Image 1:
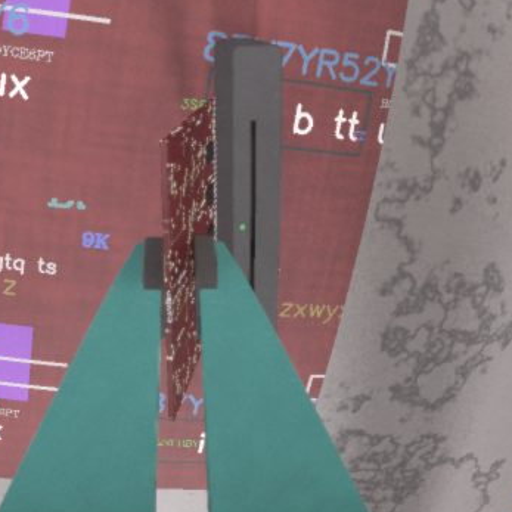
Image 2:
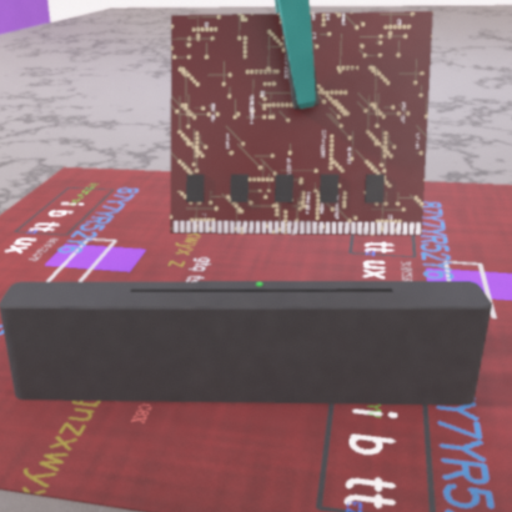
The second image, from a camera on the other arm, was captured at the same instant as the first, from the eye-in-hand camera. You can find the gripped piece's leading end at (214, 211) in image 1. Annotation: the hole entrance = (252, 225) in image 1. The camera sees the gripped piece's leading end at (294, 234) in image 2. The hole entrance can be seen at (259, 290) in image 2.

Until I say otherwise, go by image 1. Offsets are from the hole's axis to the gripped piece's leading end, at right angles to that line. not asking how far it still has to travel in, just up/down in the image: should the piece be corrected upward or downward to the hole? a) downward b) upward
a
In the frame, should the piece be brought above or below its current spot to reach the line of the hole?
Below
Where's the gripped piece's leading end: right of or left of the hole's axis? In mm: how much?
Left, 17 mm
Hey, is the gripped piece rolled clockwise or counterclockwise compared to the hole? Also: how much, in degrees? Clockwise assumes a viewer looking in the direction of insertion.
0°
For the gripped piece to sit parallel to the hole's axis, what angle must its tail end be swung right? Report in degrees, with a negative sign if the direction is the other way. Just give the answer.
21
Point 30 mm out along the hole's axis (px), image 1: (275, 256)
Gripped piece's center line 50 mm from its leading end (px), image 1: (182, 268)
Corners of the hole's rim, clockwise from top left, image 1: (250, 123), (256, 123), (253, 316), (247, 317)
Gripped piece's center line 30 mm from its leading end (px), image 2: (296, 138)
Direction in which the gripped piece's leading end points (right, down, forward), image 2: [-0.01, 0.99, 0.13]
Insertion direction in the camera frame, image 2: [0.04, 0.88, 0.47]
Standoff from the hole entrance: 12 mm
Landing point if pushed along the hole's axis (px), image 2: (292, 267)
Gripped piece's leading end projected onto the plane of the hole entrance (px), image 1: (207, 200)
